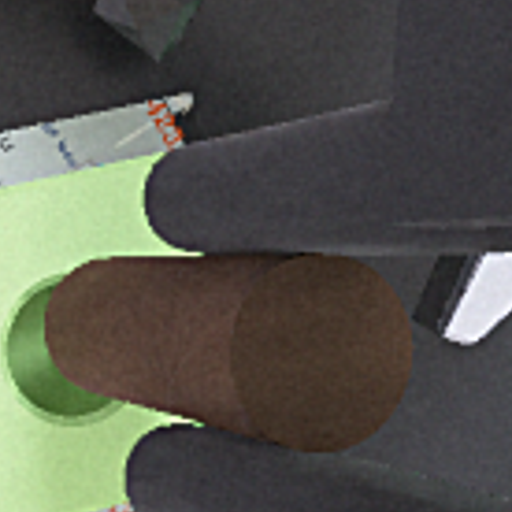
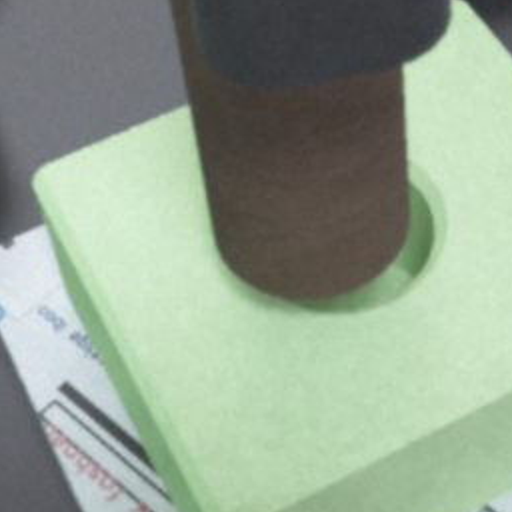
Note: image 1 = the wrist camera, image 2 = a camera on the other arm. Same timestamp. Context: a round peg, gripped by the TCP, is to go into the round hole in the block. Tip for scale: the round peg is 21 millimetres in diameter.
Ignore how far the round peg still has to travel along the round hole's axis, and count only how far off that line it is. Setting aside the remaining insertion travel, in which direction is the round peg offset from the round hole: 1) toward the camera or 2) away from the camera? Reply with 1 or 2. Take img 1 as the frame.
2

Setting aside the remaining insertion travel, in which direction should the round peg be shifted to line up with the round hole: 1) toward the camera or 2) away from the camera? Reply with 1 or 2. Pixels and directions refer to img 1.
1

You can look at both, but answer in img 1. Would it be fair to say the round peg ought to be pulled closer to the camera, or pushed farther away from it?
pulled

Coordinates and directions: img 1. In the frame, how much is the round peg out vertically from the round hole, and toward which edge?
4.4 mm, toward the top edge
